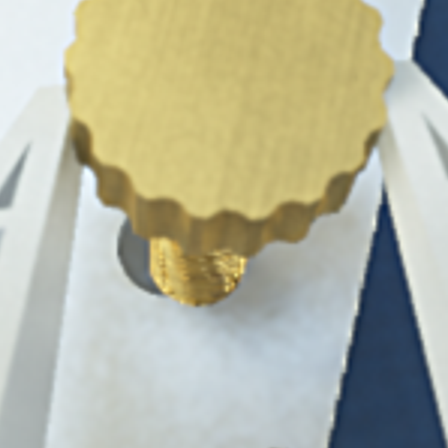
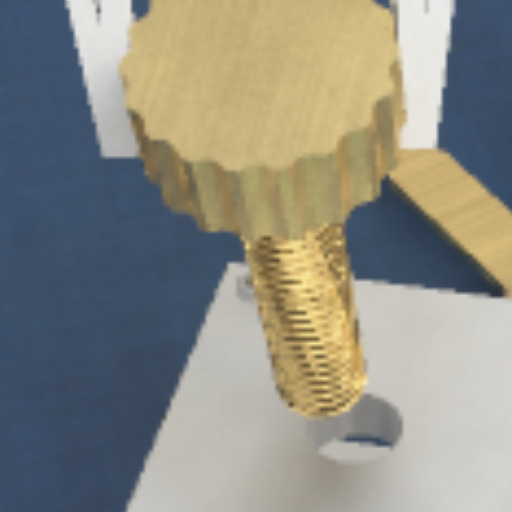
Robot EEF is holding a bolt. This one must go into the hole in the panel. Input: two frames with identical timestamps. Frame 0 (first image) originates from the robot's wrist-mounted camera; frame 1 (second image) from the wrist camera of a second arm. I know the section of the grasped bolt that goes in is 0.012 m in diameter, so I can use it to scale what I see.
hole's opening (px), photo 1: [166, 245]
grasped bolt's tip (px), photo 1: [197, 262]
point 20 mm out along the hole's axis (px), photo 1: [163, 230]
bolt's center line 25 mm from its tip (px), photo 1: [208, 193]
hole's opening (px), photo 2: [354, 427]
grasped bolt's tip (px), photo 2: [321, 382]
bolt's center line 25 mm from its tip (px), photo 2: [298, 262]
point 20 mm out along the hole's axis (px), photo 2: [346, 310]
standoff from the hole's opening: 5.9 mm
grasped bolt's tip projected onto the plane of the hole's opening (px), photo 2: [324, 414]
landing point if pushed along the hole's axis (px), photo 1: [197, 265]
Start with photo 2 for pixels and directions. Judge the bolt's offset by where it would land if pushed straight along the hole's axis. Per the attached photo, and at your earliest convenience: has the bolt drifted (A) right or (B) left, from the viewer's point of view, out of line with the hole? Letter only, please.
B
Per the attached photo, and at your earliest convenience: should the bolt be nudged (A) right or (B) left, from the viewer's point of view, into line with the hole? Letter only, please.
A
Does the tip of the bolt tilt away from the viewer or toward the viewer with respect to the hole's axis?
away
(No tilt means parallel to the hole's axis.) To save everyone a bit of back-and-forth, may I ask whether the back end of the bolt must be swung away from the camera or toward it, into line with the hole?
Away
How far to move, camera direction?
2.7 mm toward the camera.
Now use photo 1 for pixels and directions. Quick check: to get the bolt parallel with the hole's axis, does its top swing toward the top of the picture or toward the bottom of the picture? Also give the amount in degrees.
12.8 deg down
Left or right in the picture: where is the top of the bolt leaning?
Right
